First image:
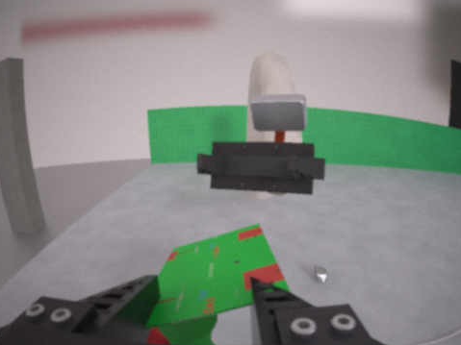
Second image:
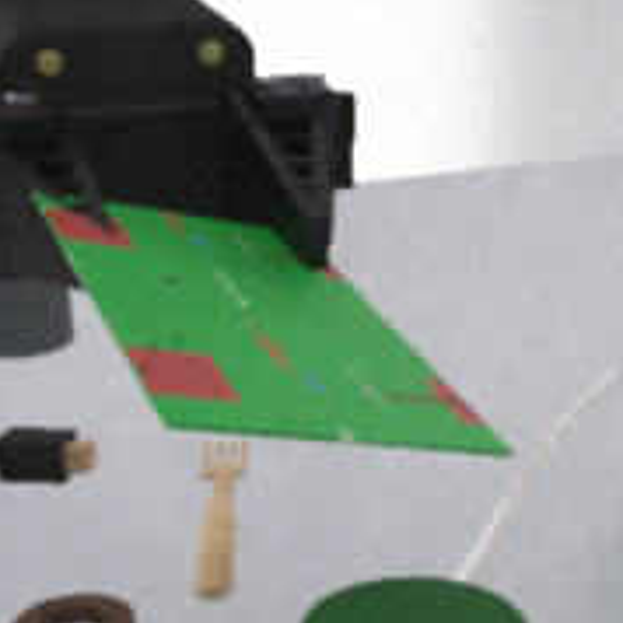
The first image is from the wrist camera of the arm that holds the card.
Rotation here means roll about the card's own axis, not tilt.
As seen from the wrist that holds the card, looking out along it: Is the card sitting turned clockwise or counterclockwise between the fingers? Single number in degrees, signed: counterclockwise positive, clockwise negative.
+15.7
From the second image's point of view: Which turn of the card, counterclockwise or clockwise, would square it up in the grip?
counterclockwise
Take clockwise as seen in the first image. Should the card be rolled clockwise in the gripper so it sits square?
yes
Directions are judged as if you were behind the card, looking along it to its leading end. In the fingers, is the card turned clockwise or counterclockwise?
counterclockwise
